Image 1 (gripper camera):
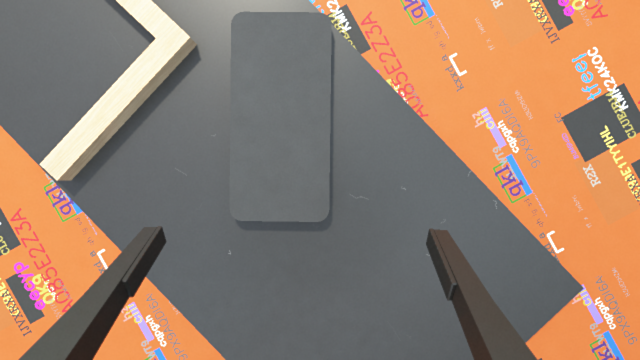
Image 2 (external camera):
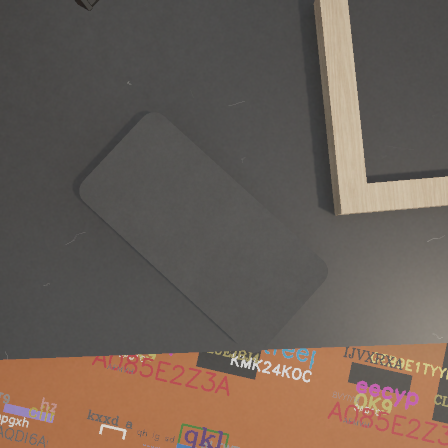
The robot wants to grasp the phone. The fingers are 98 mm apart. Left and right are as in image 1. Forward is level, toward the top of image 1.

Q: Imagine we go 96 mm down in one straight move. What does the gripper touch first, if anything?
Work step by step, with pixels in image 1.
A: Path of the gripper's tip: (295, 234) to (307, 209)
Height above the table: 132 mm to 36 mm
Nothing is in the way.
Answer: Nothing
